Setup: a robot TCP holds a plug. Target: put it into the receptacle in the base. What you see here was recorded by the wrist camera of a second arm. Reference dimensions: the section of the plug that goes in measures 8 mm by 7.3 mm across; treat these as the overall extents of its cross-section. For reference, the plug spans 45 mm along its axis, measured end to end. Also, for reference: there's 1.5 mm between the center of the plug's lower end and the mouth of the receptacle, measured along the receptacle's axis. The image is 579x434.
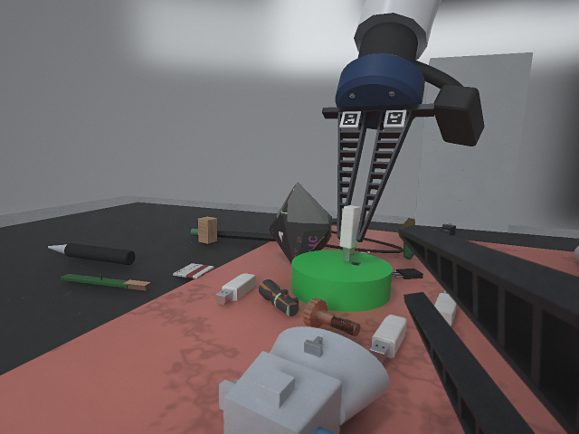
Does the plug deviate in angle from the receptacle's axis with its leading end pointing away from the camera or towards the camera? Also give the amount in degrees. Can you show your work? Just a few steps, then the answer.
If it were straight, the plug would be seen about 73° from end-on
It's seen about 72° from end-on
Its rear end leans 73 - 72 = 1° towards the camera, so its leading end points away from the camera
So: Away, 1°
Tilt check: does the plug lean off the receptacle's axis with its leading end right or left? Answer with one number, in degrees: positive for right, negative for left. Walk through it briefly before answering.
Leading end at (347, 260)
30 mm back along its center line: (350, 224)
If it were straight, that would be at (349, 224)
The difference has a component of 1.0 px right
At about 1.25 px/mm, that's 1.0 / 1.25 = 0.8 mm
Its rear end leans asin(0.8 / 30) = 2° that way, so its leading end points left
So: -2
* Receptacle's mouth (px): (355, 263)
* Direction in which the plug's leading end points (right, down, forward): [-0.05, 0.98, 0.20]
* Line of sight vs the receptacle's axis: 72°
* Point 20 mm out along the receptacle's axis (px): (356, 239)
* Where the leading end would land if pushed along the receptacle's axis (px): (347, 262)
